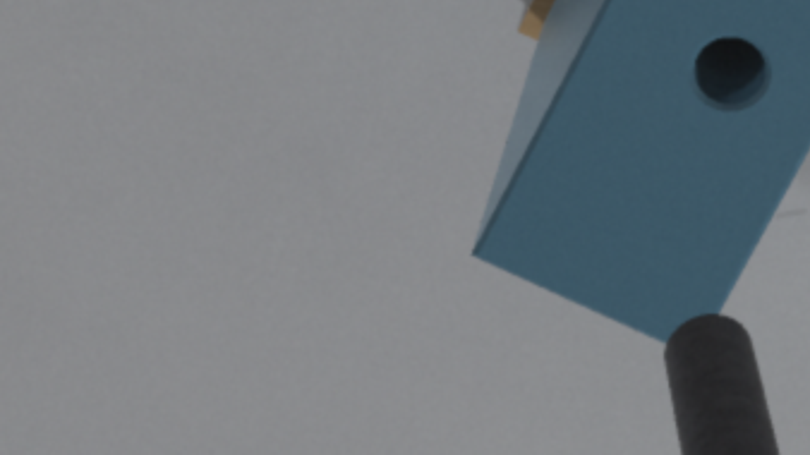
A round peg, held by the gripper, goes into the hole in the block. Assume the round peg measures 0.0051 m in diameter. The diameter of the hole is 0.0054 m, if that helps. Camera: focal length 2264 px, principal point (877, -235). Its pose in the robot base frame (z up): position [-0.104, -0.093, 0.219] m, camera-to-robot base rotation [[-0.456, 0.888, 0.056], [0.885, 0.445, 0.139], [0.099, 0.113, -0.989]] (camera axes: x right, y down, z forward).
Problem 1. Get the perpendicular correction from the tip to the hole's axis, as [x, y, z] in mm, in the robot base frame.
[-0.8, -0.3, 0.1]

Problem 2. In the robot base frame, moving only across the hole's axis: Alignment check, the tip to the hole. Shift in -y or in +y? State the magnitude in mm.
0 mm

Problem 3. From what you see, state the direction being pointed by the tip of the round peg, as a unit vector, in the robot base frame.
[-0.14, -0.17, -0.97]

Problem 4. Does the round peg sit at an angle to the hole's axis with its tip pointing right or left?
Left

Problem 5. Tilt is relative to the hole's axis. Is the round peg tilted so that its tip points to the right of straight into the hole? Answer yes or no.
no

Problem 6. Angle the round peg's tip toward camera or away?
away

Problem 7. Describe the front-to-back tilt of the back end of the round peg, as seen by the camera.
Leaning away from the camera

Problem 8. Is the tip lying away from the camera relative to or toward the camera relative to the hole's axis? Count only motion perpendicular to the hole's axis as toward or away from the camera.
Away

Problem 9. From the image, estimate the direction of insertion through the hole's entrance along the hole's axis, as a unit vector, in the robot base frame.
[-0.14, 0.00, -0.99]
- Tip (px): (708, 352)
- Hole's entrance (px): (729, 72)
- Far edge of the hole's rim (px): (727, 106)
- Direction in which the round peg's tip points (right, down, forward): [-0.19, -0.31, 0.93]
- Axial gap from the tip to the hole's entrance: 41 mm
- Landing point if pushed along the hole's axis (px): (729, 83)
